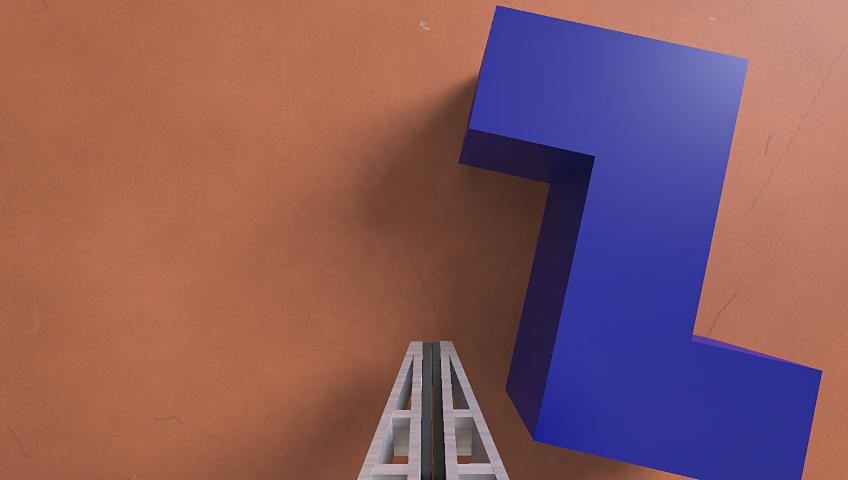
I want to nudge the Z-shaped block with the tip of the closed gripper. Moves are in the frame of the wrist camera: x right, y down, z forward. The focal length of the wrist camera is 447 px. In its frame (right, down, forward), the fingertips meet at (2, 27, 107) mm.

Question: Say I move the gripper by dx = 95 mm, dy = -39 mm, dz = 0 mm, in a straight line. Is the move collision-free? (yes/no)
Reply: no

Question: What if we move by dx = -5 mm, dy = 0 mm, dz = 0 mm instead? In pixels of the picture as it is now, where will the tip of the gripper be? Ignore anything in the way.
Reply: (411, 351)
